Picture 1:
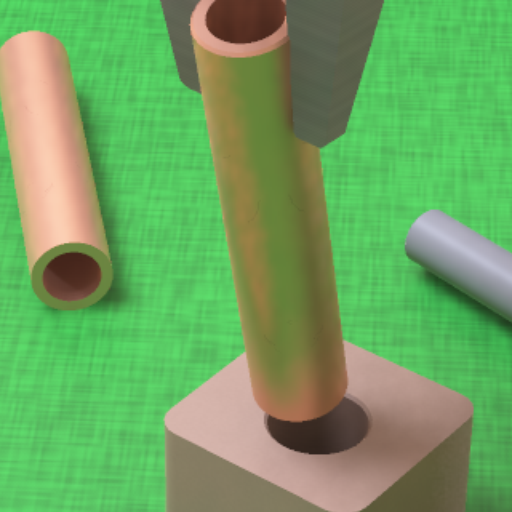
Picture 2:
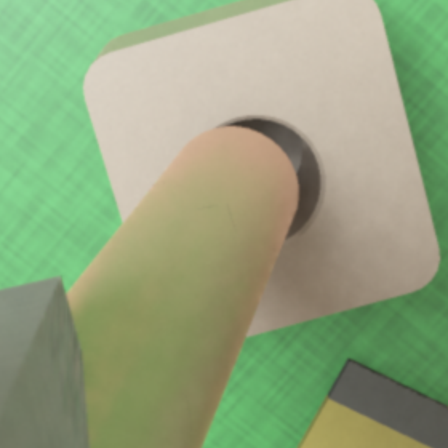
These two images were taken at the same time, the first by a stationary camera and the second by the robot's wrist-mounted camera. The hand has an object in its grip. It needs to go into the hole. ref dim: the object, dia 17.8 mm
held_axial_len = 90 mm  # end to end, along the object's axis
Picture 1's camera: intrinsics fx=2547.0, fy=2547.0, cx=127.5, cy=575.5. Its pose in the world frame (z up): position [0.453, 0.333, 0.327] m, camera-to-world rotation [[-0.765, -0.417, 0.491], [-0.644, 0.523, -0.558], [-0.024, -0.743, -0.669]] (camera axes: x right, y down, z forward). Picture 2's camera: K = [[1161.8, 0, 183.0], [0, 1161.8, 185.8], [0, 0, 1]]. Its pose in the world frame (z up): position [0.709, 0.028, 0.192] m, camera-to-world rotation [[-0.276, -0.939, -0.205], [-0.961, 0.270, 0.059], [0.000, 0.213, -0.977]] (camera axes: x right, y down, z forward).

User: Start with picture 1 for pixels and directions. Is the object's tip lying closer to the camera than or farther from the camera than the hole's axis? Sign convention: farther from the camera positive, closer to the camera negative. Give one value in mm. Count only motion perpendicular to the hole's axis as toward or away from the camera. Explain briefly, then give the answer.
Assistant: Picture 1: tip at (299, 384), hole at (318, 420)
Picture 2: tip at (233, 190), hole at (255, 184)
Let g be the gap along the axis, d the offset away from picture 1's camera, and s the offset to the right in picture 1
s ≈ -3.6 mm
In picture 1 it looks 6.6 mm out along the axis: 0.78 g + 0.62 d = 6.6
In picture 2 it looks -3.0 mm across the axis (right is positive): 0.81 d + 0.59 s = -3.0
Solving: g = 9.3 mm, d = -1.1 mm
Answer: -1.1

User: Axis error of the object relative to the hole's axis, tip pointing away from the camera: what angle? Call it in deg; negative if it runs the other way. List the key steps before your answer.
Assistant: If it were straight, the object would be seen about 52° from end-on
It's seen about 40° from end-on
Its back end leans 52 - 40 = 12° closer to the camera, so its tip points farther from the camera
Answer: 12
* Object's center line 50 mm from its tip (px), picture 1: (271, 194)
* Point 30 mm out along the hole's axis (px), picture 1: (322, 289)
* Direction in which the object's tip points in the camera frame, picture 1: [0.15, 0.58, 0.80]
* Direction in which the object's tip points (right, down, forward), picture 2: [0.22, -0.30, 0.93]
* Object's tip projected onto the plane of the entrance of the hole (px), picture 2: (230, 175)
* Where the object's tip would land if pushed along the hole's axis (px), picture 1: (298, 423)
